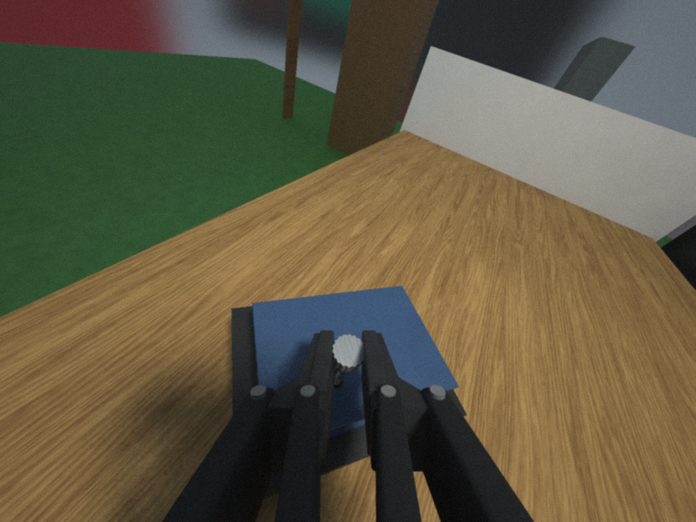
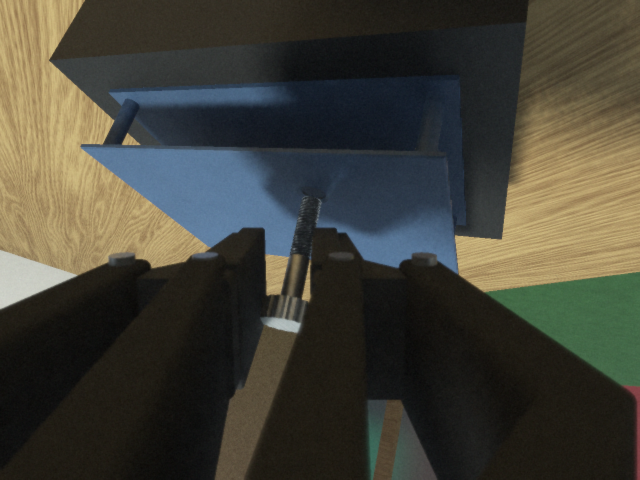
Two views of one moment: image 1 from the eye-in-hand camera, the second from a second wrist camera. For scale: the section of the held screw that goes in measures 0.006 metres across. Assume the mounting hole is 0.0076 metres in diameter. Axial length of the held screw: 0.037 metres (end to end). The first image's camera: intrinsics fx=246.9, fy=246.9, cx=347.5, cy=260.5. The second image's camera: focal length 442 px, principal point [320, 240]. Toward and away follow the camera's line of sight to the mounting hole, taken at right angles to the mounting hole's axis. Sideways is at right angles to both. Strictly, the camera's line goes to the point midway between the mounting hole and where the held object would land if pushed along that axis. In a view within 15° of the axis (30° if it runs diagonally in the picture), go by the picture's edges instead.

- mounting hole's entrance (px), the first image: [336, 380]
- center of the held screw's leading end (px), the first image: [336, 378]
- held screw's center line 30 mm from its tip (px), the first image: [346, 356]
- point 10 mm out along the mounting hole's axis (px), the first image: [340, 373]
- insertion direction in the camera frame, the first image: [-0.24, 0.69, 0.68]
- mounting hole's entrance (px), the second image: [312, 195]
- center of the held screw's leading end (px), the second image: [311, 200]
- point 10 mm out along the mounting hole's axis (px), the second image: [304, 225]
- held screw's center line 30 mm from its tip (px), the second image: [290, 298]
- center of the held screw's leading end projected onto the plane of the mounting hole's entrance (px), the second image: [313, 195]
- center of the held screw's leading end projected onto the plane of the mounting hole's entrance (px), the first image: [336, 379]
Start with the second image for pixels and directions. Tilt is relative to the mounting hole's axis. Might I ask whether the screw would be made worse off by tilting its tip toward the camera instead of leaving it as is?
No
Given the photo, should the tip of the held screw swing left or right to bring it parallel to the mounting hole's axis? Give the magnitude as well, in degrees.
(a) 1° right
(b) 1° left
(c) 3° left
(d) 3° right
d
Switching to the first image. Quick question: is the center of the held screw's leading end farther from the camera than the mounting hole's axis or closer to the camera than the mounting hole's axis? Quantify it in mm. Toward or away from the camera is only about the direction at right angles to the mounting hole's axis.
farther, 0.3 mm
